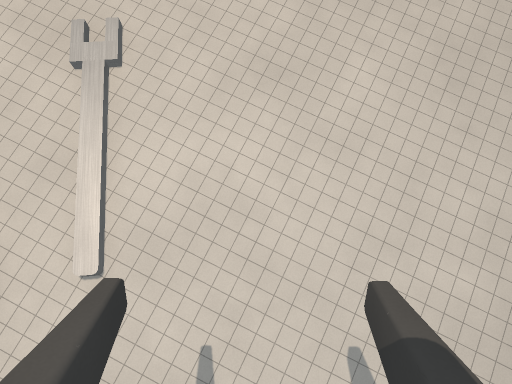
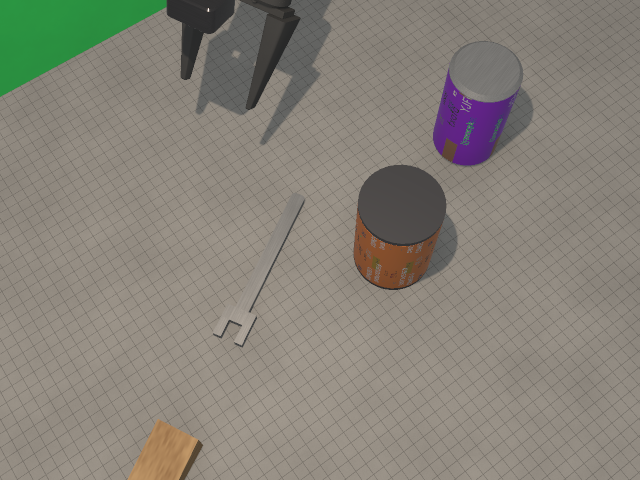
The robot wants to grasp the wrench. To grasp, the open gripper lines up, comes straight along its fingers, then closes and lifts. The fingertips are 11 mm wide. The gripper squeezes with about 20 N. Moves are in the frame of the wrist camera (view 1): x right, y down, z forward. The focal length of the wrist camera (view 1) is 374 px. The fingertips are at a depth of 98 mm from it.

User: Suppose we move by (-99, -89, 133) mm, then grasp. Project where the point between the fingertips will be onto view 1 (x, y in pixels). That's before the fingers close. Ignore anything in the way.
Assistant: (92, 90)

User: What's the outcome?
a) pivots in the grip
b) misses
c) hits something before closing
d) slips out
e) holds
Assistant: e

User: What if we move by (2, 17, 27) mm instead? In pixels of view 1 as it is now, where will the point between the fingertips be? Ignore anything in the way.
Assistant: (256, 322)

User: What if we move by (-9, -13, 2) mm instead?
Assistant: (212, 244)

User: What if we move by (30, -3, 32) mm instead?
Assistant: (336, 259)

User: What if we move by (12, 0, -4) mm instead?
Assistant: (293, 298)

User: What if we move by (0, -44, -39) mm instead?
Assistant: (240, 80)

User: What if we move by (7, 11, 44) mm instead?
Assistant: (266, 291)

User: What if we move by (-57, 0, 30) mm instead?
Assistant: (81, 270)

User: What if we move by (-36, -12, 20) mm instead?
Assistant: (133, 237)
